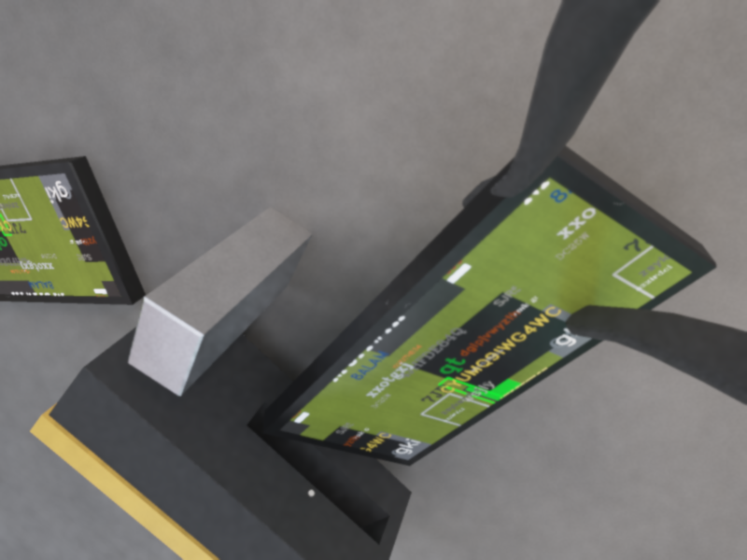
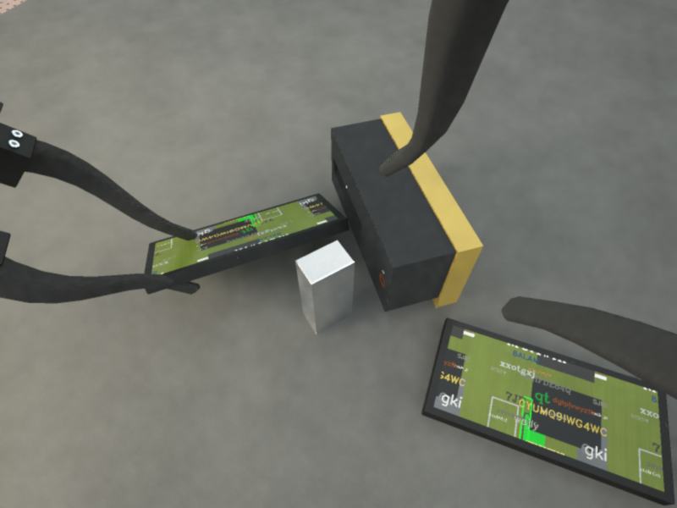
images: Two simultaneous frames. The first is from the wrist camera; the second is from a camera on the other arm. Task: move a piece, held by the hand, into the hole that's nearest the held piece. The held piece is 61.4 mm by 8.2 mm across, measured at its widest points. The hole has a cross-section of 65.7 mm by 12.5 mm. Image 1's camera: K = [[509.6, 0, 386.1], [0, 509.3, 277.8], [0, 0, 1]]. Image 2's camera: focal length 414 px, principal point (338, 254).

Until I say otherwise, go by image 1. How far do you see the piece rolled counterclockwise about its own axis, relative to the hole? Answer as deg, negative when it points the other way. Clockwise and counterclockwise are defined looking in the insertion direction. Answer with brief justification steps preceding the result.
Across its tip, its midline runs from (340, 432) to (340, 449)
Matched to the hole, that would run from (344, 434) to (337, 447)
So it's rolled about 28° counterclockwise
So: 28
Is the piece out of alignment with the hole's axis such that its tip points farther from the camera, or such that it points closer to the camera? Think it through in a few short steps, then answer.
If it were straight, the piece would be seen about 42° from end-on
It's seen about 40° from end-on
Its back end leans 42 - 40 = 2° closer to the camera, so its tip points farther from the camera
So: farther
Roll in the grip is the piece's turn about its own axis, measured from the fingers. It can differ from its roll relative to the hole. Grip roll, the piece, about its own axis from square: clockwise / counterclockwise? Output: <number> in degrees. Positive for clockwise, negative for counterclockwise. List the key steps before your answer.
Across its tip, its midline runs from (340, 432) to (340, 449)
Square in the fingers, that would run from (344, 434) to (337, 447)
So it's rolled about 28° counterclockwise
So: -28
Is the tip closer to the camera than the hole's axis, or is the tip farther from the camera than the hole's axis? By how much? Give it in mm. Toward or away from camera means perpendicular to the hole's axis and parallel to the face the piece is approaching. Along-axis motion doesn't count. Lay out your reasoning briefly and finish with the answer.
Image 1: tip at (340, 440), hole at (321, 472)
Image 2: tip at (333, 209), hole at (346, 195)
Let g be the gap along the axis, d the offset away from image 1's camera, and s the offset downward in image 1
s ≈ -6.5 mm
In image 1 it looks 10.7 mm out along the axis: 0.63 g + 0.77 d + 0.02 s = 10.7
In image 2 it looks 11.2 mm out along the axis: 0.98 g + 0.21 d + 0.06 s = 11.2
Solving: g = 10.7 mm, d = 5.3 mm
So: 5.3 mm farther
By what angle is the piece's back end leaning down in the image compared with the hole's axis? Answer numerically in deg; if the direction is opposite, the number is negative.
-5
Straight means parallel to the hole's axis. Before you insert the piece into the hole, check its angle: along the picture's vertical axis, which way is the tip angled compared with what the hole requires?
Down
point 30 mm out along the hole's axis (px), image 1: (373, 444)
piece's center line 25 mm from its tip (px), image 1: (379, 410)
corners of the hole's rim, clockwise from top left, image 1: (264, 401), (389, 515), (379, 545), (246, 425)
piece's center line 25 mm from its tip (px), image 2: (299, 220)
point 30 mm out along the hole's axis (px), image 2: (305, 204)
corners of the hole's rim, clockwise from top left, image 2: (333, 158), (361, 225), (361, 236), (333, 170)
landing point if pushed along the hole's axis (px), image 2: (347, 206)
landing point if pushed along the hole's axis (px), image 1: (323, 451)
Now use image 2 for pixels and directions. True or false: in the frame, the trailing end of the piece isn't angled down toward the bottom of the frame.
False
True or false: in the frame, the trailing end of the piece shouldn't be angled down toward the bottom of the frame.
True
